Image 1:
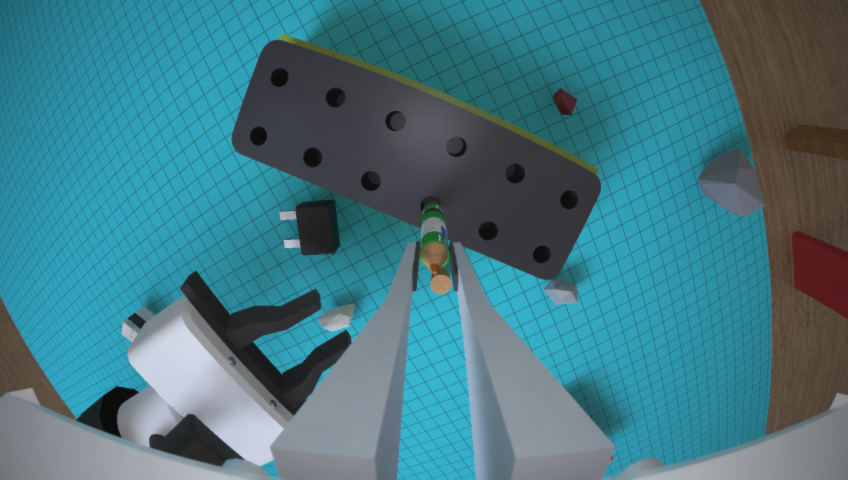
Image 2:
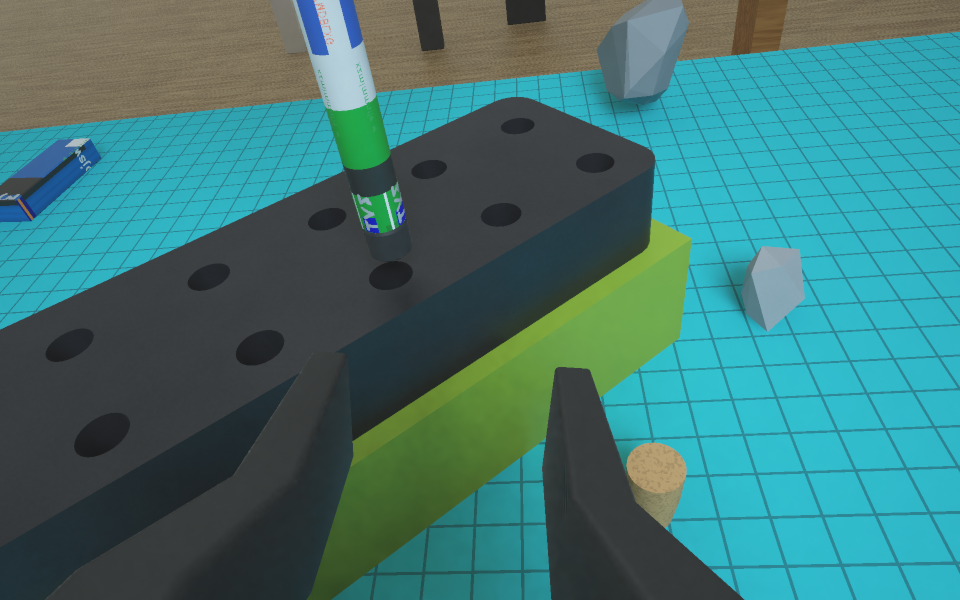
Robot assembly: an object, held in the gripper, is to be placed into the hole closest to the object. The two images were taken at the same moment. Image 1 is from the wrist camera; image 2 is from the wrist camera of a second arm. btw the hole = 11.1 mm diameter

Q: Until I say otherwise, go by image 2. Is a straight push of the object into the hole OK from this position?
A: No. Move the object 1.8 mm left. Then guide it straight in.

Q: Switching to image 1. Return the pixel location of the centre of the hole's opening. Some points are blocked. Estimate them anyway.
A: (430, 206)

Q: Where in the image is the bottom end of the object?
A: (433, 210)

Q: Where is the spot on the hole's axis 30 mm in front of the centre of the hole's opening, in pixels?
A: (430, 218)

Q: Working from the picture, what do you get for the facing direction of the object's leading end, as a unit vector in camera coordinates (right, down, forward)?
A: [0.02, -0.28, 0.96]

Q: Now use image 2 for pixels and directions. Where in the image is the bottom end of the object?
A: (391, 250)

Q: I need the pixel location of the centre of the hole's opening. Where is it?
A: (390, 275)

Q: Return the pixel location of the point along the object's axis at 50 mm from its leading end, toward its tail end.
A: (335, 44)

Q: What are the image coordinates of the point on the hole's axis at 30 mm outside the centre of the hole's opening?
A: (361, 170)

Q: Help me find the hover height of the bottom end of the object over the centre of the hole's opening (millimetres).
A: 6.9 mm

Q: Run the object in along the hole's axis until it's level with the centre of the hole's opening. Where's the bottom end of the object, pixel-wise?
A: (397, 272)

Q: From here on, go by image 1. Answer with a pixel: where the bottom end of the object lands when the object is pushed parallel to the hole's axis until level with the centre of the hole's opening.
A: (433, 207)
